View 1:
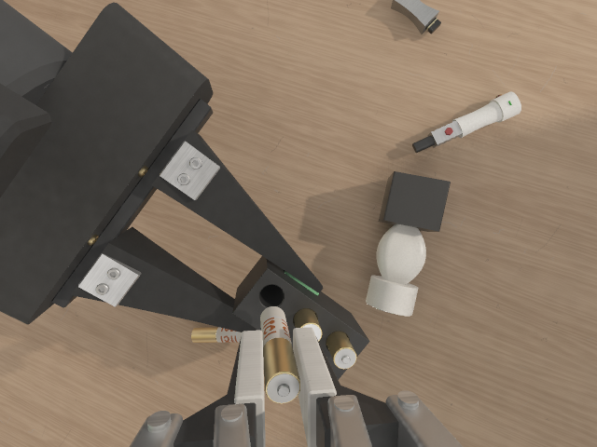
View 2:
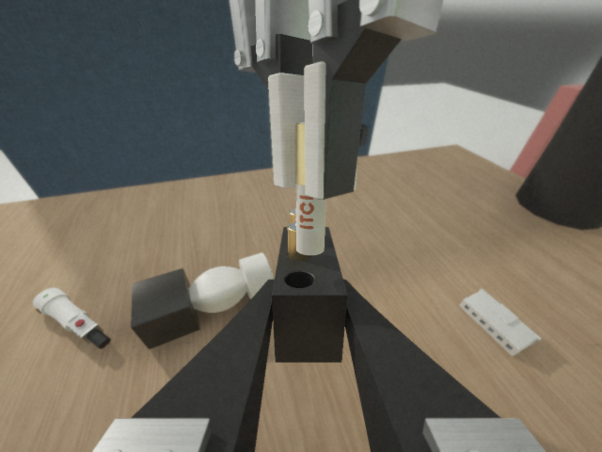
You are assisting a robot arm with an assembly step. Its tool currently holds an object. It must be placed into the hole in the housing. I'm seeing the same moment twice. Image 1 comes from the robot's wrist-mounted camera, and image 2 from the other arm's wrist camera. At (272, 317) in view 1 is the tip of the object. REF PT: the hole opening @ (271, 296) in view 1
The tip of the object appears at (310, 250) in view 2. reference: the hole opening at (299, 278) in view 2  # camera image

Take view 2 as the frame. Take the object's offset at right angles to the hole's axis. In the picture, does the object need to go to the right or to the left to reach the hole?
It needs to go to the left.
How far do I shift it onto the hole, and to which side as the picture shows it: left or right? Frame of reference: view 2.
3.9 mm to the left
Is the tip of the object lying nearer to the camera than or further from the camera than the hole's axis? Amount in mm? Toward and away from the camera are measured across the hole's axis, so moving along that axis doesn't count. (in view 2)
3.2 mm further
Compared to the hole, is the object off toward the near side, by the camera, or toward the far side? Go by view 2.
Toward the far side, 3.2 mm.
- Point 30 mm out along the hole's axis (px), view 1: (275, 328)
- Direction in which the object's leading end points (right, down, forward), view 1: [-0.13, -0.19, 0.97]
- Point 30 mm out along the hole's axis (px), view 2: (299, 202)
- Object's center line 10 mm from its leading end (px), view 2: (310, 224)
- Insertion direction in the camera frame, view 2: [0.00, 0.93, 0.37]
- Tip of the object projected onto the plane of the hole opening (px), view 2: (309, 274)
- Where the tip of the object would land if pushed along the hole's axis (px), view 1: (271, 307)
